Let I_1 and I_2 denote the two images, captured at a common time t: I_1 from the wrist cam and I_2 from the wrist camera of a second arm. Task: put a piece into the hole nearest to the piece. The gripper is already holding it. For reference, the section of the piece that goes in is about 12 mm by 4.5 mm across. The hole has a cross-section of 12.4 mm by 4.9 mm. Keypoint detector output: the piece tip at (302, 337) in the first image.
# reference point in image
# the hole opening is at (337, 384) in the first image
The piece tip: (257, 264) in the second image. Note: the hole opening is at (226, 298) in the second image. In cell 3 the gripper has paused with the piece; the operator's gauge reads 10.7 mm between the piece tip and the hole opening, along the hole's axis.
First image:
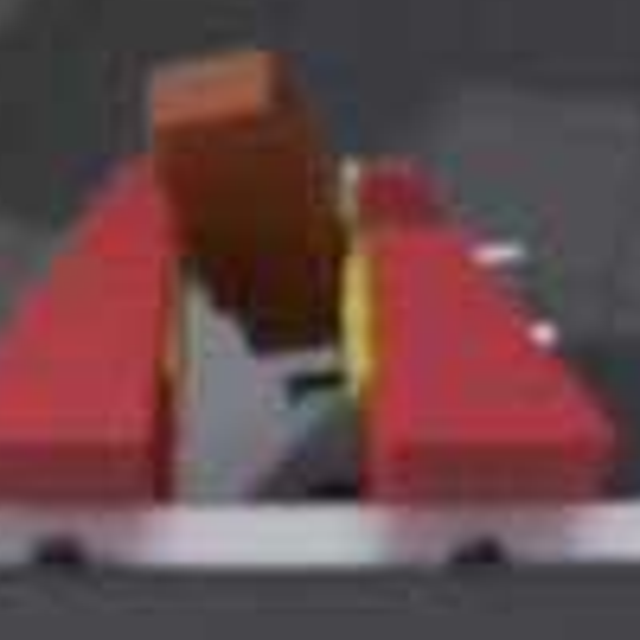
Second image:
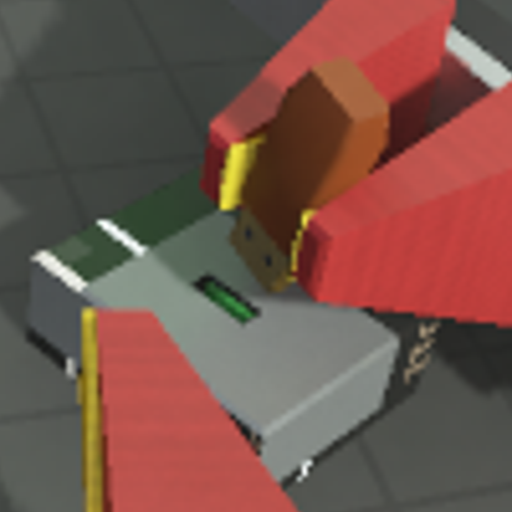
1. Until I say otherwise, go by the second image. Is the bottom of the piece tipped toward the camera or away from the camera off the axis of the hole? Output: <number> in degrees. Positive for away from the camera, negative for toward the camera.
+8

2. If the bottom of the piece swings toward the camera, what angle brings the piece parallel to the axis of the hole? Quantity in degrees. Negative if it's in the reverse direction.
+8

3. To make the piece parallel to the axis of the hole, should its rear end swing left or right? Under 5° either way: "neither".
Left

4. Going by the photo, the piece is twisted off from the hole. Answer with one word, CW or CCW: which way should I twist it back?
CCW

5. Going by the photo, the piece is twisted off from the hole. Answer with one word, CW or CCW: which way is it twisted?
CW

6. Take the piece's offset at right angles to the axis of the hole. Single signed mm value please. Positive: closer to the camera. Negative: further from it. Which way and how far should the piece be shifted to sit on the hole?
-2

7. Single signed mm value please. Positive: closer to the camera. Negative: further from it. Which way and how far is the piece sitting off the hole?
2
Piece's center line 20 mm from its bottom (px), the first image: (262, 230)
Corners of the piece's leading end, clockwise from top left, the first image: (250, 328), (354, 314), (355, 347), (251, 361)
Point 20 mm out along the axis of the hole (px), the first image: (345, 278)
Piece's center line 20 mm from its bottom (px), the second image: (300, 185)
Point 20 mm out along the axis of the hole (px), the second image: (243, 206)
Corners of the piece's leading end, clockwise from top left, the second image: (226, 240), (247, 232), (288, 288), (267, 296)
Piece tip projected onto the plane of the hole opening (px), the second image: (247, 312)
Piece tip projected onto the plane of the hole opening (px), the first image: (300, 392)

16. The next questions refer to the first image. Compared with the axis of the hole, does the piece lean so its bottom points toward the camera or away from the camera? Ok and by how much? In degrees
Away, 4°
